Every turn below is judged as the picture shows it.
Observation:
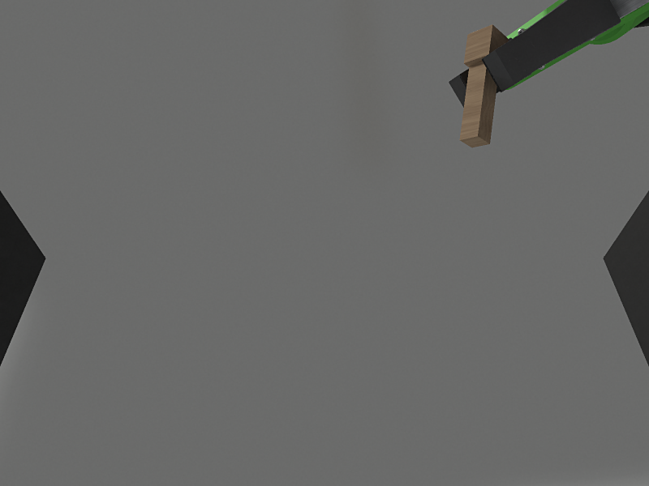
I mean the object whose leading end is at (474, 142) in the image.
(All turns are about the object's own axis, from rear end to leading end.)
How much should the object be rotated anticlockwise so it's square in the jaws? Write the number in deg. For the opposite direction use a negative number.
16
